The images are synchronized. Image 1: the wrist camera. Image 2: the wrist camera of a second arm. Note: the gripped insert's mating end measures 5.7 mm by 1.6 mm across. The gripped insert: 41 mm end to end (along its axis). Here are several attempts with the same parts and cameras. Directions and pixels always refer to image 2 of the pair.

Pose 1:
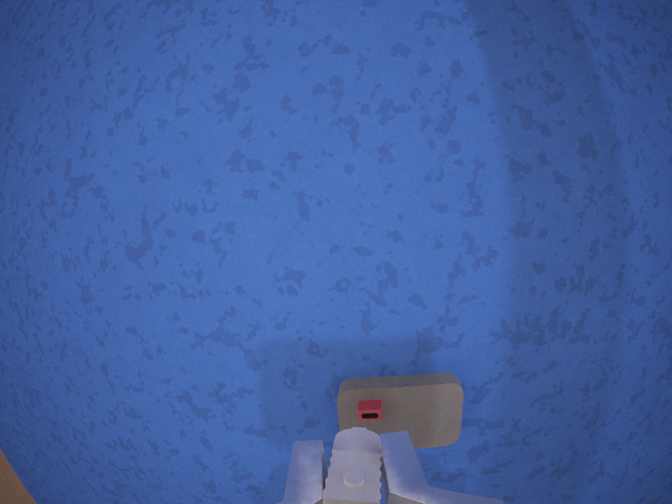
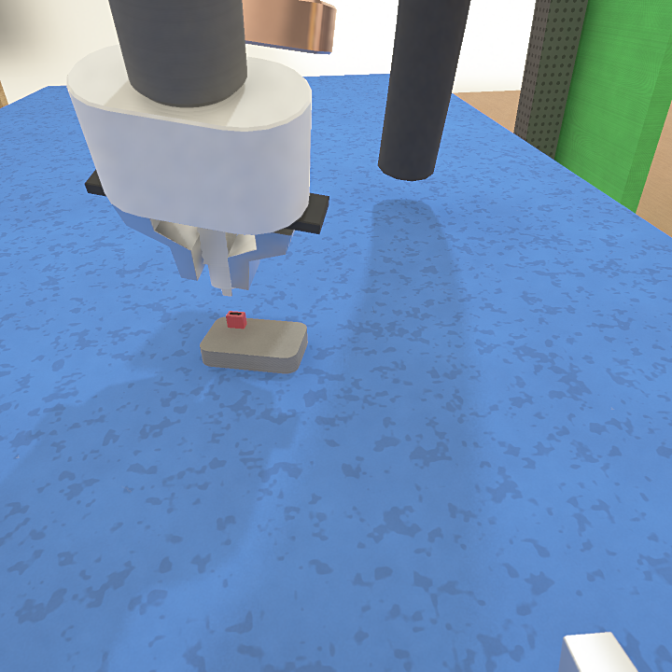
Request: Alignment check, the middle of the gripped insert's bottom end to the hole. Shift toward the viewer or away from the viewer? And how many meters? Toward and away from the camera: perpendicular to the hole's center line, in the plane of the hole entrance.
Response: toward, 0.0026 m

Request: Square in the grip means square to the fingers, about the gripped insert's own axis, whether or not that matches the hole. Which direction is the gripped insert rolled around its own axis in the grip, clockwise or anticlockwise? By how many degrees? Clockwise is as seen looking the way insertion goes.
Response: clockwise, 7.8 deg

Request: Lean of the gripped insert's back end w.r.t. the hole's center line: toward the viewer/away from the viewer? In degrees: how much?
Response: 0.0 deg

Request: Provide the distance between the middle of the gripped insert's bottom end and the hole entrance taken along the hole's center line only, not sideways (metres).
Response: 0.0104 m

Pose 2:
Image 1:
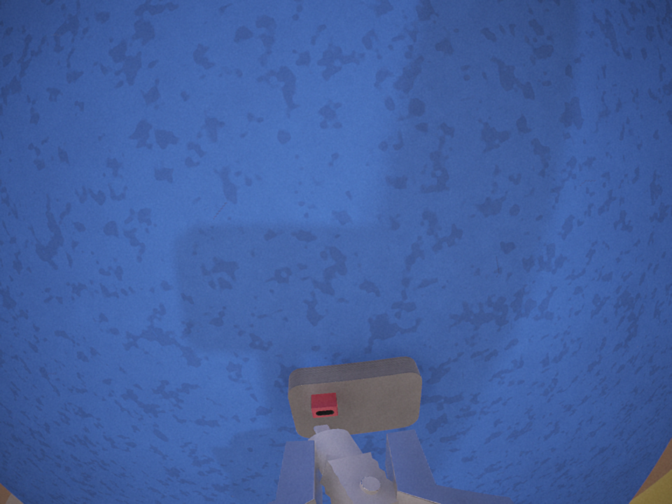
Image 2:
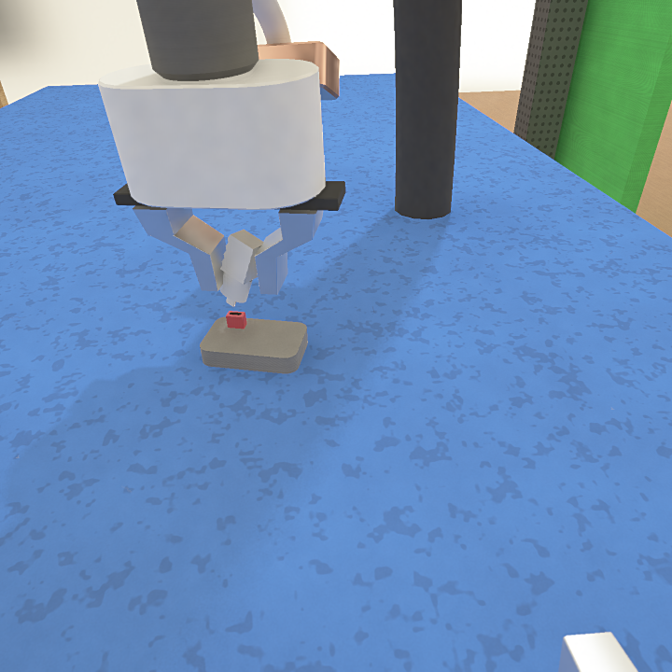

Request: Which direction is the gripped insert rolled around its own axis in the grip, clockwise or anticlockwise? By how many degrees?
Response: clockwise, 19.6 deg

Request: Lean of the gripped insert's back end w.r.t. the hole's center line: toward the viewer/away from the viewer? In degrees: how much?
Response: toward, 8.7 deg

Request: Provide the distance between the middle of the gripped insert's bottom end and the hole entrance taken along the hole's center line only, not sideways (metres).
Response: 0.0062 m

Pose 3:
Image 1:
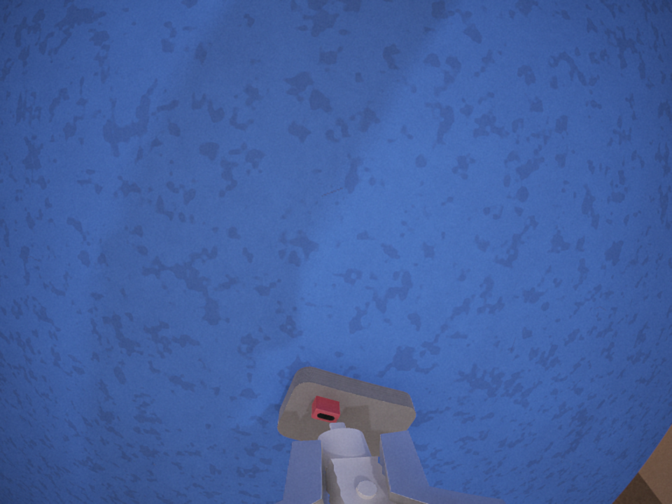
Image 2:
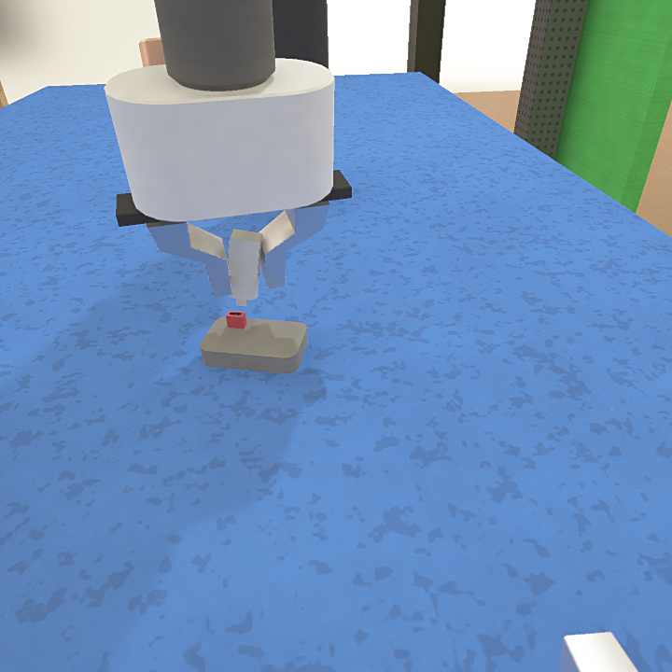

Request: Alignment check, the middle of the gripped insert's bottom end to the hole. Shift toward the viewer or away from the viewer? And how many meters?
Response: toward, 0.0005 m

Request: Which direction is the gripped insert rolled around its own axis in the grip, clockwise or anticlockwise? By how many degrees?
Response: clockwise, 17.4 deg

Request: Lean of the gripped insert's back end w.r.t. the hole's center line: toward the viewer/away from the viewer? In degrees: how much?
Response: toward, 3.2 deg

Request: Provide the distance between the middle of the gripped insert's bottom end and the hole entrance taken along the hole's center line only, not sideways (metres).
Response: 0.0045 m
